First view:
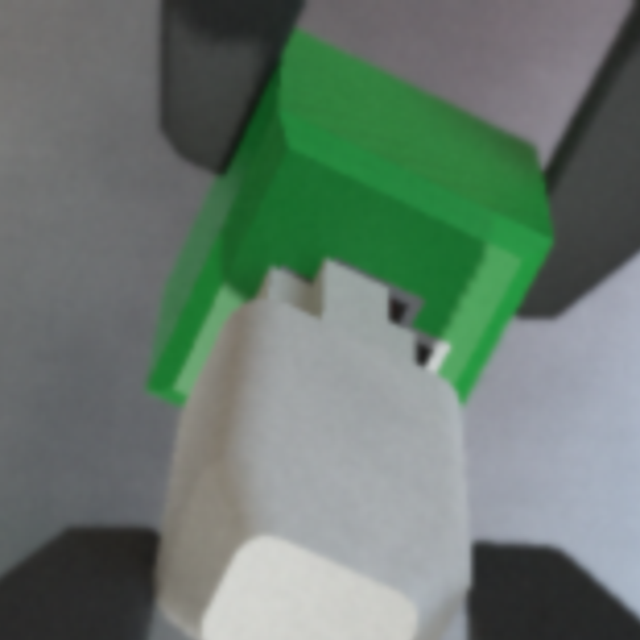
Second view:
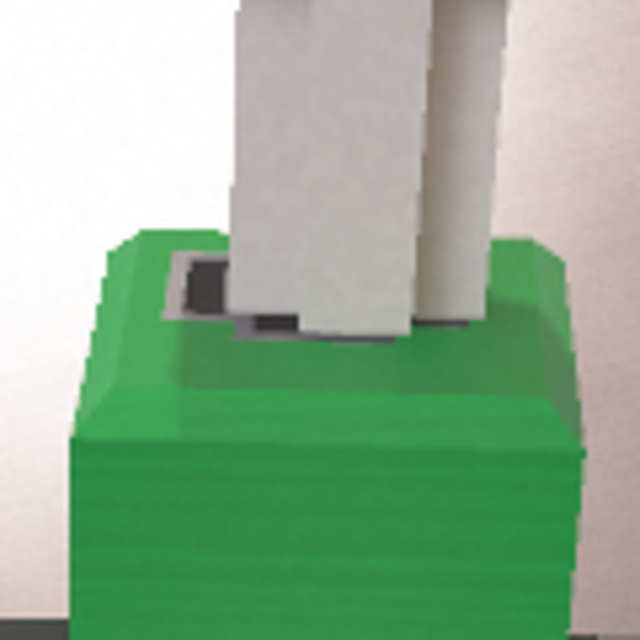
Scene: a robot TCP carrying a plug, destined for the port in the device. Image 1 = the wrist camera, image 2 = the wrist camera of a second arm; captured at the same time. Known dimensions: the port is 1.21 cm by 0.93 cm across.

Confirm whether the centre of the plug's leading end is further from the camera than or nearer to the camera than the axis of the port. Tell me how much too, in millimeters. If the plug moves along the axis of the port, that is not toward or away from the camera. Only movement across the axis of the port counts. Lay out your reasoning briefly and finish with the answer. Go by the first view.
The first view: tip at (323, 338), port at (339, 358)
The second view: tip at (355, 293), port at (316, 289)
Let g be the gap along the axis, d the offset away from the first view's camera, and s the offset to the right in the first view
s ≈ -1.3 mm
In the first view it looks -1.4 mm out along the axis: 0.36 g + 0.93 d + 0.01 s = -1.4
In the second view it looks -0.1 mm out along the axis: 0.94 g + 0.32 d - 0.14 s = -0.1
Solving: g = 0.2 mm, d = -1.6 mm
Answer: 1.6 mm nearer
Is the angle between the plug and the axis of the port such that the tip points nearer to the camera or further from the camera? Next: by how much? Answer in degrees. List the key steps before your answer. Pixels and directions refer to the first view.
If it were straight, the plug would be seen about 21° from end-on
It's seen about 20° from end-on
Its tail end leans 21 - 20 = 1° nearer to the camera, so its tip points further from the camera
Answer: 1° further
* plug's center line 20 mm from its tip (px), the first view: (318, 444)
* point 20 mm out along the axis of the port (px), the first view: (337, 466)
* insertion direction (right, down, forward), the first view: [0.06, -0.56, 0.83]
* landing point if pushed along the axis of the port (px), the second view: (355, 297)
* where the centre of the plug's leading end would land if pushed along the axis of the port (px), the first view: (323, 337)
